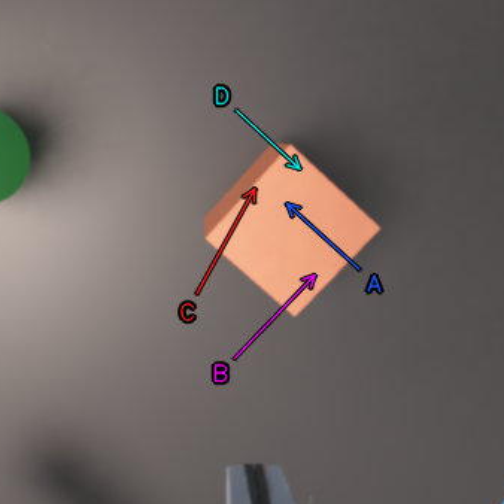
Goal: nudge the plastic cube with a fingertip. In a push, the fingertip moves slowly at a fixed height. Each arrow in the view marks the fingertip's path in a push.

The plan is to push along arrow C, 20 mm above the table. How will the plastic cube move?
It slides, and turns clockwise by about 45° (seen from above).
